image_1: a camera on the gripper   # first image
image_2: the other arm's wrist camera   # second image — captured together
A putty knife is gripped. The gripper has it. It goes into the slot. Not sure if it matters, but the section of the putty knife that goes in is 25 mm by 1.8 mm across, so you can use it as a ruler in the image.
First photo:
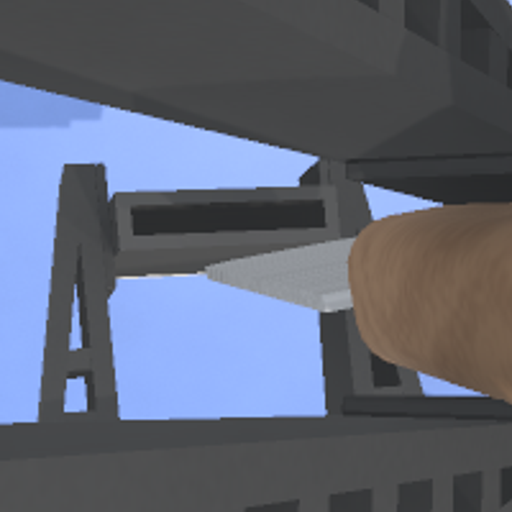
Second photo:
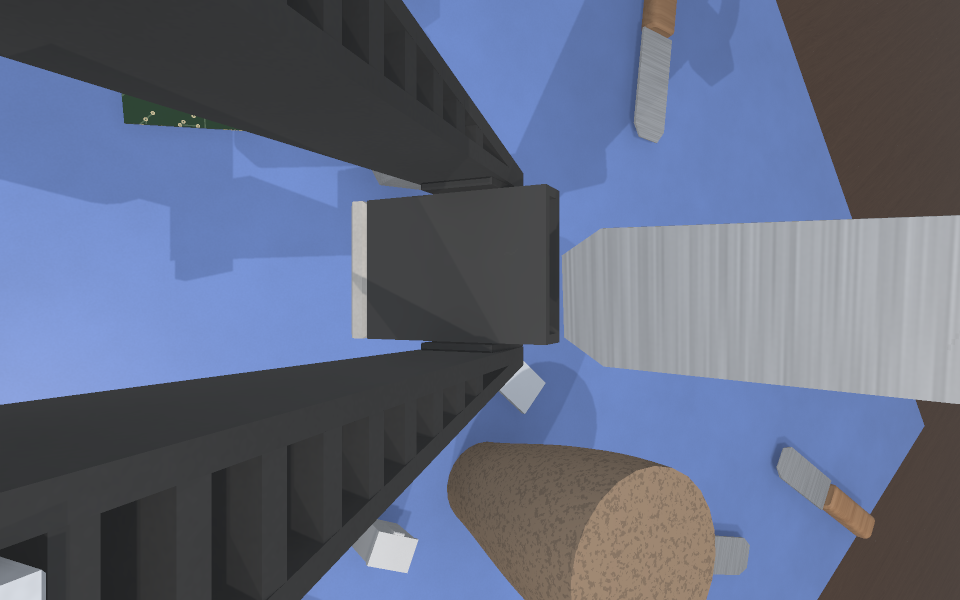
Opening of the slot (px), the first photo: [230, 216]
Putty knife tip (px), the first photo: [283, 253]
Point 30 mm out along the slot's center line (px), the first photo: [266, 185]
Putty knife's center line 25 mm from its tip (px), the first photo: [328, 260]
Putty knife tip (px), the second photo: [563, 296]
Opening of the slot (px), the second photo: [552, 265]
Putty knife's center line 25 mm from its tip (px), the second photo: [702, 301]
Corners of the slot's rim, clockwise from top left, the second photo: [549, 195], [556, 198], [556, 333], [549, 334]
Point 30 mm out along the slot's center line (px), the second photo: [713, 261]
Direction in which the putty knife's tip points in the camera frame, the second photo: [-0.83, -0.04, 0.56]
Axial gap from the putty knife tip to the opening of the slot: 4.2 mm
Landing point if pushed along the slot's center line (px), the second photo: [542, 296]
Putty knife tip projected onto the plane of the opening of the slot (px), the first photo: [277, 256]
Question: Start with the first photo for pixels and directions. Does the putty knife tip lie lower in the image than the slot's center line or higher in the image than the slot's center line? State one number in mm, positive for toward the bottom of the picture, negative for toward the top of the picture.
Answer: 5.4
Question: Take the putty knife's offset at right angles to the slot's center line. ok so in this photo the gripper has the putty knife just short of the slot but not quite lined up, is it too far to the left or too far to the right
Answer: too far to the right
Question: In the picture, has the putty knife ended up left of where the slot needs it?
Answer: No
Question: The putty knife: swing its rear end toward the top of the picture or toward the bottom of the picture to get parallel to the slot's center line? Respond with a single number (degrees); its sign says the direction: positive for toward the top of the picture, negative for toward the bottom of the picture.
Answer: 8
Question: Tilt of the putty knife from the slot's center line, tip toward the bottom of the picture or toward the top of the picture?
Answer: Up
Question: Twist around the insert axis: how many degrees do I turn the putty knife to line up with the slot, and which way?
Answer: 8°, clockwise
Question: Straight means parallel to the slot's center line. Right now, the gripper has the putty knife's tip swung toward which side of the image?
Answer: Left
